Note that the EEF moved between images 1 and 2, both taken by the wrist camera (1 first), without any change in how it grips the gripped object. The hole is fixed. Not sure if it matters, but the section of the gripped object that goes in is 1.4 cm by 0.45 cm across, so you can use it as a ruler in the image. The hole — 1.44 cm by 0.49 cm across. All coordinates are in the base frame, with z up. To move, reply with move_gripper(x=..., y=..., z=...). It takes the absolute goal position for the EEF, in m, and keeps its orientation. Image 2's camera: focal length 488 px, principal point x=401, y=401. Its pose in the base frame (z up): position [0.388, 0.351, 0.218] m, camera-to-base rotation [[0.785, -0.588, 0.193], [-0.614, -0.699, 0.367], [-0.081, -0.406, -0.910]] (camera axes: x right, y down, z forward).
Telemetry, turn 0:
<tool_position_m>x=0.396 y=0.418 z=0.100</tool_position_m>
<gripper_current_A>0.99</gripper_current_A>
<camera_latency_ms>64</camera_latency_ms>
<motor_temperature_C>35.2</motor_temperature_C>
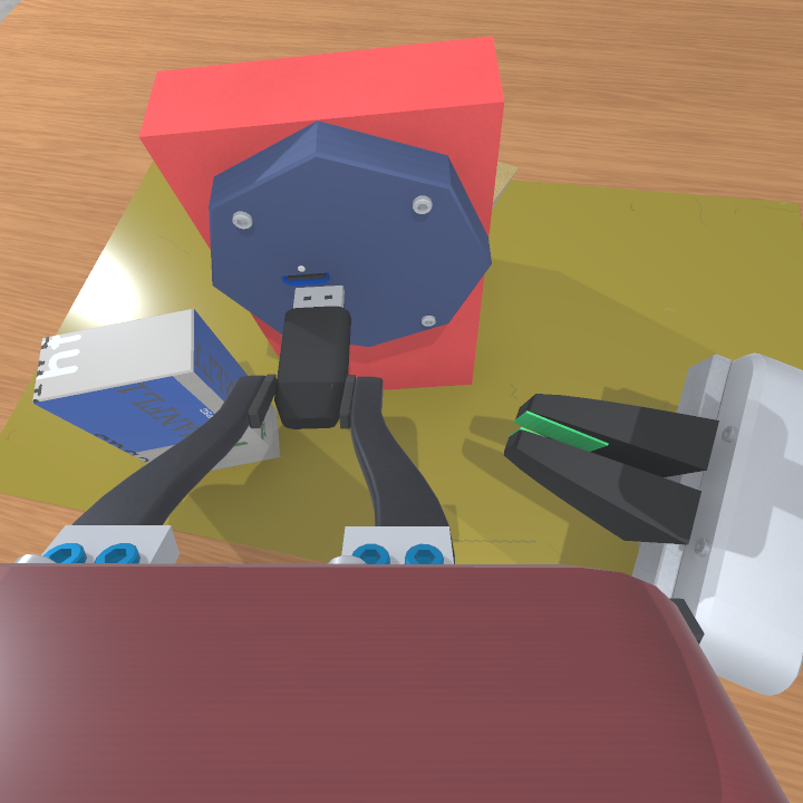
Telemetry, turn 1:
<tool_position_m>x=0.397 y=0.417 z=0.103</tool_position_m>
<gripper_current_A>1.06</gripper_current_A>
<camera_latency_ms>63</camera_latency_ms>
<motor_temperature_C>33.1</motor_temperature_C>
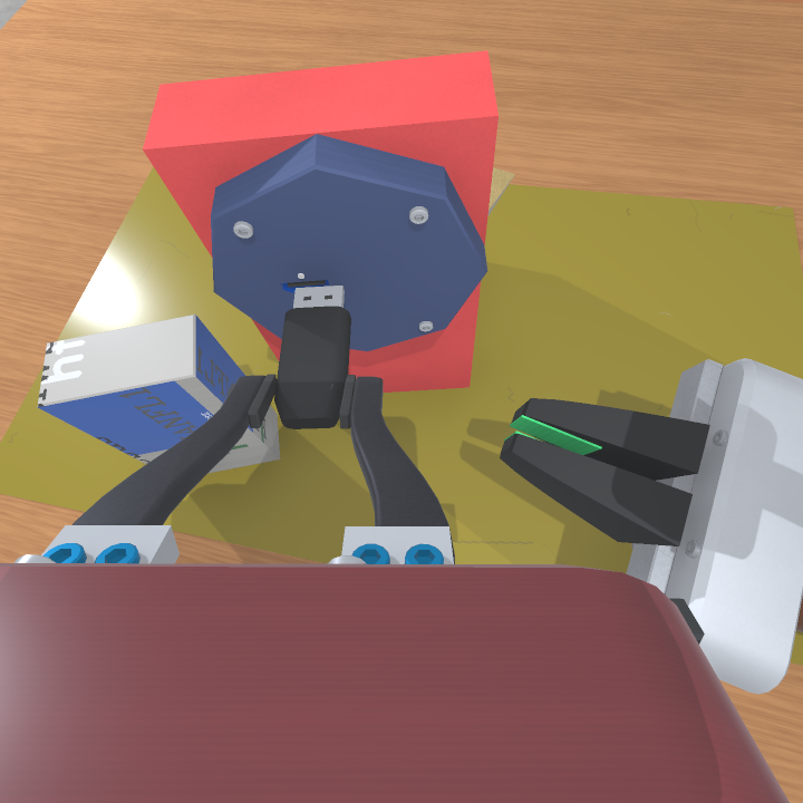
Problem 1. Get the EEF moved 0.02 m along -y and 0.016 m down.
move_gripper(x=0.397, y=0.397, z=0.087)
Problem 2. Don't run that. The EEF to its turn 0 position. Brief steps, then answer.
Now at x=0.397 y=0.417 z=0.103
Move by x=-0.001 y=0.001 z=-0.003
x: 0.397 - 0.001 = 0.396
y: 0.417 + 0.001 = 0.418
z: 0.103 - 0.003 = 0.100
Answer: move_gripper(x=0.396, y=0.418, z=0.100)
